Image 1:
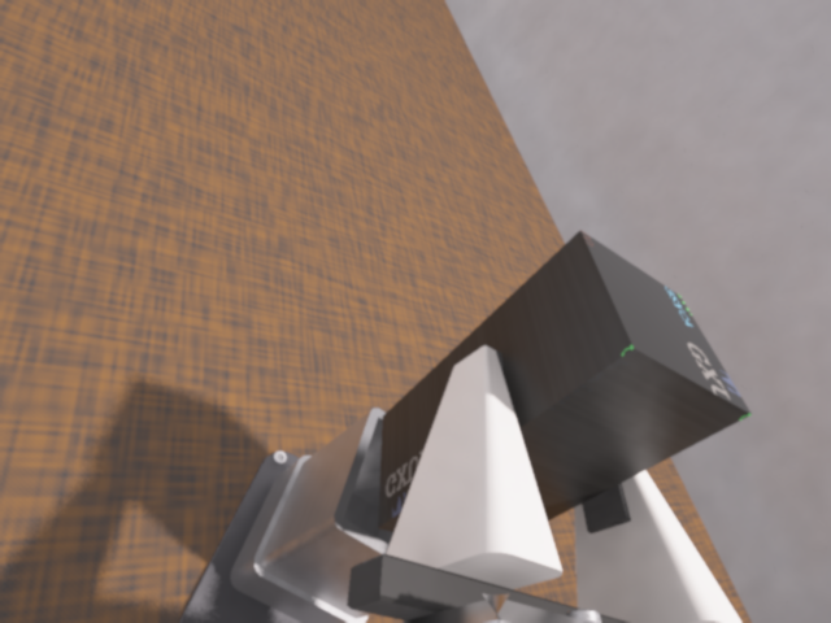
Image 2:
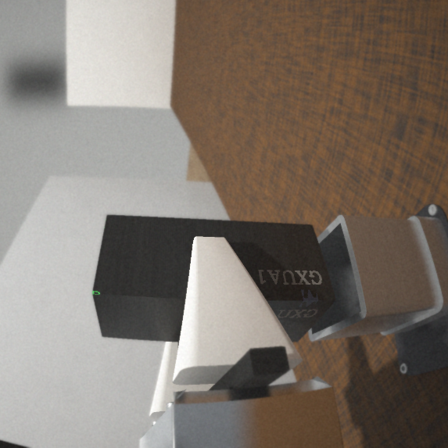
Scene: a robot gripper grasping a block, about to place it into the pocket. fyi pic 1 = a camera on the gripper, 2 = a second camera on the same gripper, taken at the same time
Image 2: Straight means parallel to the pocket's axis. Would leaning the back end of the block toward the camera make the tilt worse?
No
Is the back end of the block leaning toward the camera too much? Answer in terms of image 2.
No
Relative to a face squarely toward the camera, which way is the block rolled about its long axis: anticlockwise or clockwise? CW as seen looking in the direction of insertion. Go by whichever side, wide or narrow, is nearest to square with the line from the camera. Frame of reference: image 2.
anticlockwise
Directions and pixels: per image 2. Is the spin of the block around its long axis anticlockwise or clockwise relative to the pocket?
anticlockwise
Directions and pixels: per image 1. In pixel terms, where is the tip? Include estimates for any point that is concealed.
x=430, y=483
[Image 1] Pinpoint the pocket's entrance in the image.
x=409, y=492
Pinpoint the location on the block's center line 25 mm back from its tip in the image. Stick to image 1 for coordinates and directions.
x=482, y=445
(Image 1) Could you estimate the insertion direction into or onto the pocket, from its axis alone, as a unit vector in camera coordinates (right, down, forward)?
[-0.60, 0.54, 0.59]
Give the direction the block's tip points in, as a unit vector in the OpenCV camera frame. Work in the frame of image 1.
[-0.56, 0.61, 0.56]
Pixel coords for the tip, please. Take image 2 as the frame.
x=306, y=285
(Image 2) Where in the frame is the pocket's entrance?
x=327, y=282
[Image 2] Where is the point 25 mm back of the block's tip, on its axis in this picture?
x=252, y=284
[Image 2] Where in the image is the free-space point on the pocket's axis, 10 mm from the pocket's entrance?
x=308, y=282
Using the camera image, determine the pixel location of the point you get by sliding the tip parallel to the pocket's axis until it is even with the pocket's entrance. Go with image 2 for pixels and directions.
x=327, y=284
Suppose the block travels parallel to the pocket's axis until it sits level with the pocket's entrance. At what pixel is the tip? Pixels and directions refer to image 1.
x=408, y=495
